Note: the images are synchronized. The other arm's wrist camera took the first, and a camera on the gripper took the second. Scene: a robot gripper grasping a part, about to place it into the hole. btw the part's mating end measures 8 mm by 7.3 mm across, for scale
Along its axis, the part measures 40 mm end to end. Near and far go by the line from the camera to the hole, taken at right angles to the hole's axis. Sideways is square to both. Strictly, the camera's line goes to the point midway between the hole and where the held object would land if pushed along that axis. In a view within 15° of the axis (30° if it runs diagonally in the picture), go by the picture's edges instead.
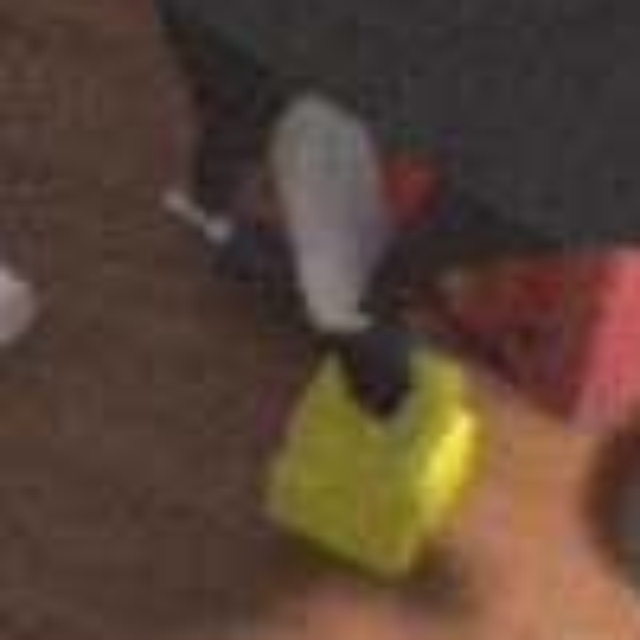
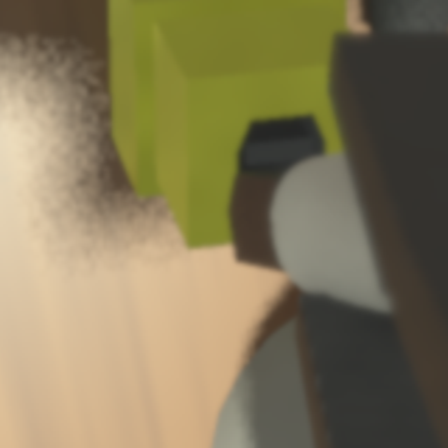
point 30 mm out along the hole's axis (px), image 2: [407, 359]
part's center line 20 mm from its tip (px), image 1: [346, 254]
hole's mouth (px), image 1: [379, 390]
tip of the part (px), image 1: [377, 383]
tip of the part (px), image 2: [266, 211]
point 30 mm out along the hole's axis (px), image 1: [393, 255]
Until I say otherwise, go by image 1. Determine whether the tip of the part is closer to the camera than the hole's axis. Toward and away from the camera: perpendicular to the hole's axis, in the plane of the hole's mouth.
yes
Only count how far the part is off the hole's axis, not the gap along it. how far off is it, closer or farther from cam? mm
closer, 4 mm
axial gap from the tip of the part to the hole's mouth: 7 mm
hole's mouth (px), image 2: [281, 155]
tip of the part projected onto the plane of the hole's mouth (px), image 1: [374, 412]
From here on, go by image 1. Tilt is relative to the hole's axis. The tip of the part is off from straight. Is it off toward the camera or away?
toward
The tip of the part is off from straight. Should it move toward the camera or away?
away
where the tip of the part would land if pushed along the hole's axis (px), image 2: [244, 171]
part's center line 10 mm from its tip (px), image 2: [325, 219]
